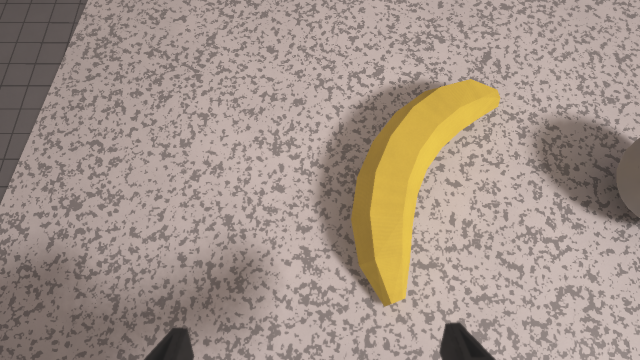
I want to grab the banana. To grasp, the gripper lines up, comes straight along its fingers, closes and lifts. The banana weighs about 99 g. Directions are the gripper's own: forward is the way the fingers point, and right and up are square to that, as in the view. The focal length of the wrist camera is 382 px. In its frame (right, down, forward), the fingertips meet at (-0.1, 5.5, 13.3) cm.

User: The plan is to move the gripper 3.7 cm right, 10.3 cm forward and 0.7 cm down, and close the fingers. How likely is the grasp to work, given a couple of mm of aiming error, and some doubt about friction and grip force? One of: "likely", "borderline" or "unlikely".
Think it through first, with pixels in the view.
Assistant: Open fingertips: (303, 200) and (450, 198)
Their height above the table: 0.7 cm
Way in: clear.
The fingers overlap it by 3.8 cm from their tips.
Width at the pads: 3.8 cm
Once gripped, the pads press on it about 10° from head-on.
Weight: about 99 g
Center of mass: (412, 162)
The pads can hold that.
Answer: likely
